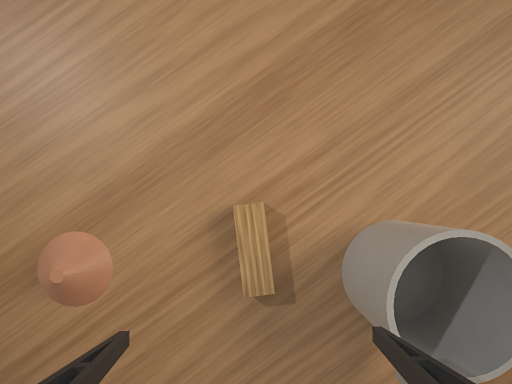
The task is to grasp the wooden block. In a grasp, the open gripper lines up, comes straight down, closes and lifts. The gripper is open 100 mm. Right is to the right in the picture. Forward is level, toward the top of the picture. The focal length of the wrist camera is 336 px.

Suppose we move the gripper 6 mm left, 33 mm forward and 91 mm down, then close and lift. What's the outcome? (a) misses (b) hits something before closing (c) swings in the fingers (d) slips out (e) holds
e

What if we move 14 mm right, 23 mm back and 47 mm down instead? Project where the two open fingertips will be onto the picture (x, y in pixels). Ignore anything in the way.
(185, 345) and (367, 342)

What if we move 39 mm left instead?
(34, 338) and (279, 334)

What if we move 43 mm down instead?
(158, 305) and (343, 302)

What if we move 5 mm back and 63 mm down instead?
(167, 303) and (334, 300)

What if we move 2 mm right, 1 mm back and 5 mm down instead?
(138, 335) and (371, 331)

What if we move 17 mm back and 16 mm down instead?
(141, 362) and (360, 357)
